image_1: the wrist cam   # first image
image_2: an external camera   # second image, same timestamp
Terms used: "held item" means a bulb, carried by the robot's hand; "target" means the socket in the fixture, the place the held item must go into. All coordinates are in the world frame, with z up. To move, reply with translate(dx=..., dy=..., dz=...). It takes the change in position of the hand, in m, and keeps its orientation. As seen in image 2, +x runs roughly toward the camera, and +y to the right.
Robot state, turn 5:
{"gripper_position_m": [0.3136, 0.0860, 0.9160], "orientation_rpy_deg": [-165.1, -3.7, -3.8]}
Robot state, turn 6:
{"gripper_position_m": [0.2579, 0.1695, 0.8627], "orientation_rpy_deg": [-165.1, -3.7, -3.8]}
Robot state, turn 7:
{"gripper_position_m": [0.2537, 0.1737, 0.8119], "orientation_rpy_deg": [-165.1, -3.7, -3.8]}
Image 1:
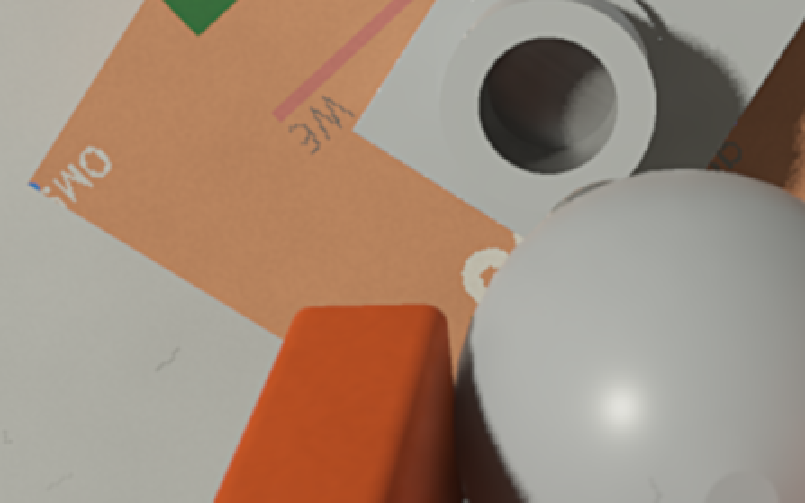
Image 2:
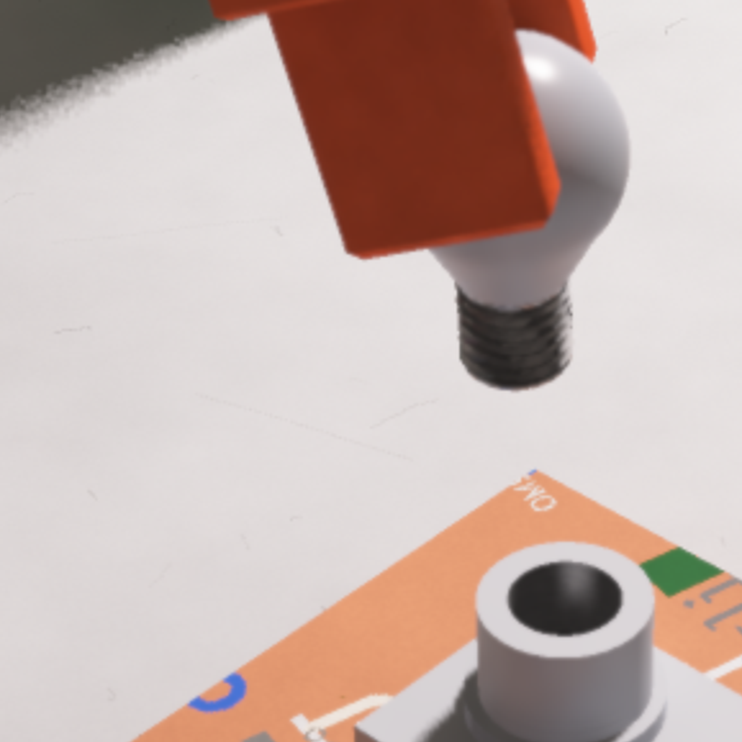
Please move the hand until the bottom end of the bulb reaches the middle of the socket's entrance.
translate(dx=-0.0063, dy=0.0053, dz=-0.0428)
